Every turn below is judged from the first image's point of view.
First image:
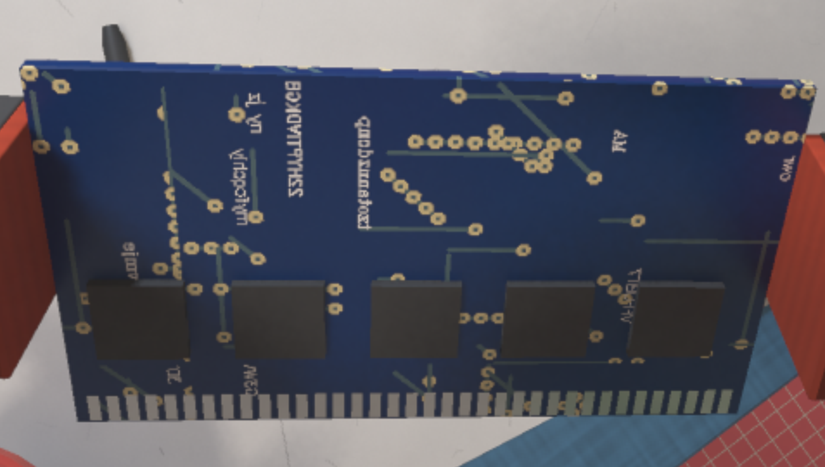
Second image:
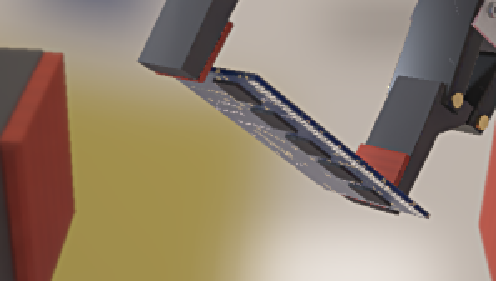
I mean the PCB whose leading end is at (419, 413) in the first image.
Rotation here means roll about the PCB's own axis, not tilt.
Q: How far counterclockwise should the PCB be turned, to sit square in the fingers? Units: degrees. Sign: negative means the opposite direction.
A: -3
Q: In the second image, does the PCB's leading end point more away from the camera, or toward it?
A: Toward
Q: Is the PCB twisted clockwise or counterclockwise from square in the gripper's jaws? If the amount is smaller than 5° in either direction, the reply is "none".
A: none
